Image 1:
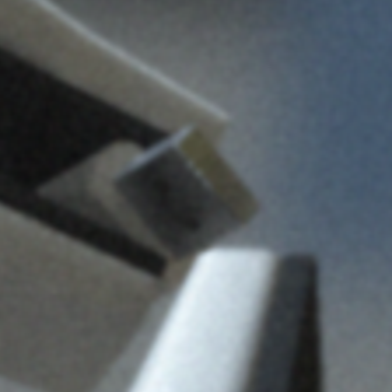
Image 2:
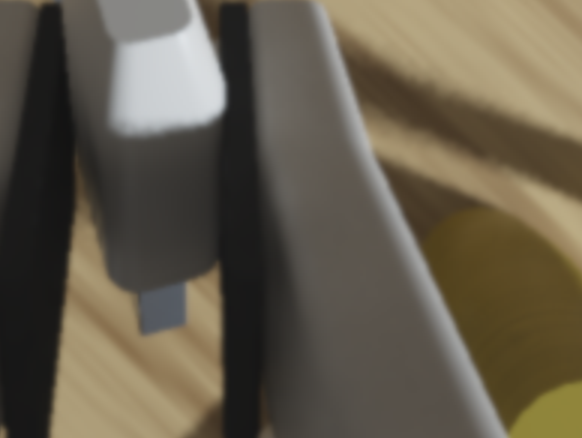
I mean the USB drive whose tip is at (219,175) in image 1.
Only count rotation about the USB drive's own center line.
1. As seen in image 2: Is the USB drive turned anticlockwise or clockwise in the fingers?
Anticlockwise
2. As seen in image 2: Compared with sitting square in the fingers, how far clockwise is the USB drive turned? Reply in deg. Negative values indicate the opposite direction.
-15.8
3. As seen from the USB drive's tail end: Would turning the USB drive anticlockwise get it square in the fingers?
No
